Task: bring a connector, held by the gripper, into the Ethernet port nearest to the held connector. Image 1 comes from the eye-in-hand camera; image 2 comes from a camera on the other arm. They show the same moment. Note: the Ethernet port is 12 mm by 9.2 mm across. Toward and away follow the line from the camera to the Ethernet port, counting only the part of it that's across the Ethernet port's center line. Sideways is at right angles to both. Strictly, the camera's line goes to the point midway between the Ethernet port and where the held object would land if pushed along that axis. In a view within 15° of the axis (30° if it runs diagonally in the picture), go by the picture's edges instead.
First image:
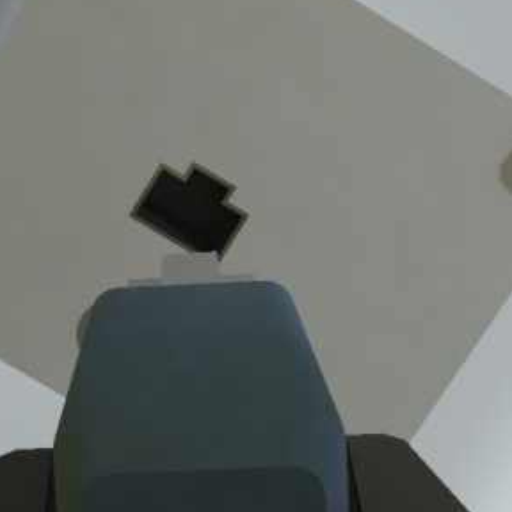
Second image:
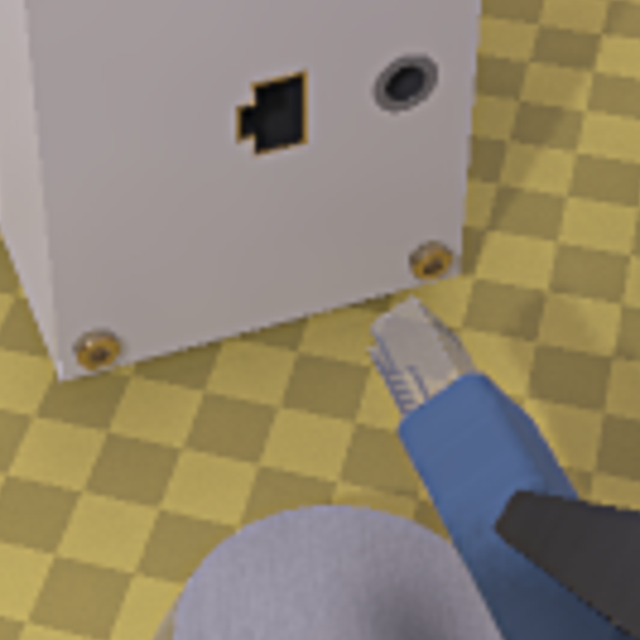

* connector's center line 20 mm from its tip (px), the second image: [483, 456]
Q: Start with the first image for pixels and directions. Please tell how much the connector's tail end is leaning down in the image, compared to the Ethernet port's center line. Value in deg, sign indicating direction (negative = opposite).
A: -2.2
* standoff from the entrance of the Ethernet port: 43.8 mm
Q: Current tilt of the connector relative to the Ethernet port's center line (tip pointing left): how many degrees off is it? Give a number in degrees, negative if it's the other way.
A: 0.2
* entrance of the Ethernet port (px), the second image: [279, 114]
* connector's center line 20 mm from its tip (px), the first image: [195, 372]
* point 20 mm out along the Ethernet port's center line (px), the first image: [189, 251]
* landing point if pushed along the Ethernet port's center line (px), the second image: [279, 113]
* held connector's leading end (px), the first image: [192, 310]
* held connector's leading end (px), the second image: [414, 331]
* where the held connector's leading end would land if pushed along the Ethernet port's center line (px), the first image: [189, 215]
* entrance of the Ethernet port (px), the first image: [188, 215]
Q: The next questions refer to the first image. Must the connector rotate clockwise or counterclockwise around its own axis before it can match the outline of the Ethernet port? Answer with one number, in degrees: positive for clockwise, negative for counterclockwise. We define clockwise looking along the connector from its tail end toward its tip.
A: 34.2
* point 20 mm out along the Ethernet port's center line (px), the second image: [336, 206]
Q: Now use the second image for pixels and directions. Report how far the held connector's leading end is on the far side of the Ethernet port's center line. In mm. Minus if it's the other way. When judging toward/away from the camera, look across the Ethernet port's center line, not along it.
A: -0.1
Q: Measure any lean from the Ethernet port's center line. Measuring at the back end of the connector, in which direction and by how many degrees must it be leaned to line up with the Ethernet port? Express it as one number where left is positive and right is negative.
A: -2.2°
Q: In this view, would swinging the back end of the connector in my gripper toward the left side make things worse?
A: Yes
